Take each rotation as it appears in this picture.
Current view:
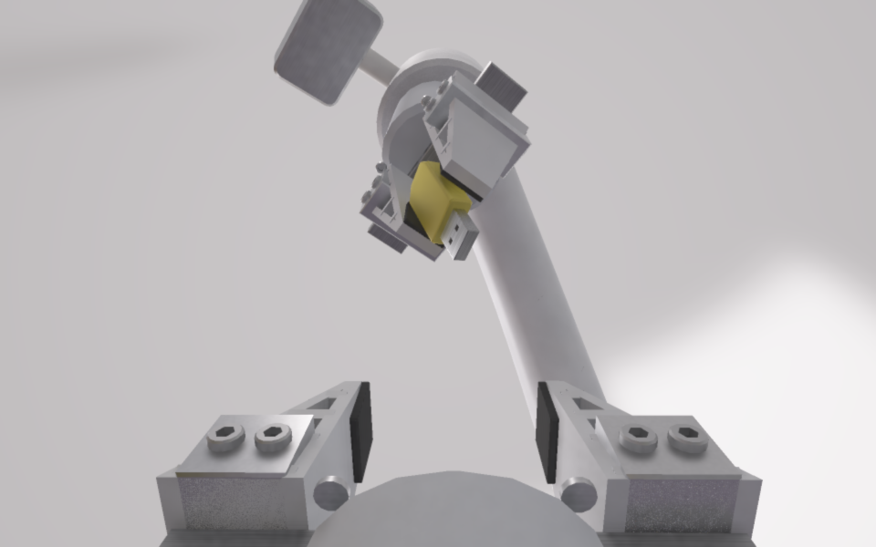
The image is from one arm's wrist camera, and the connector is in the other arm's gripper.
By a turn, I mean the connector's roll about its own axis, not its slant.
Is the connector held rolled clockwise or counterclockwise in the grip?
counterclockwise
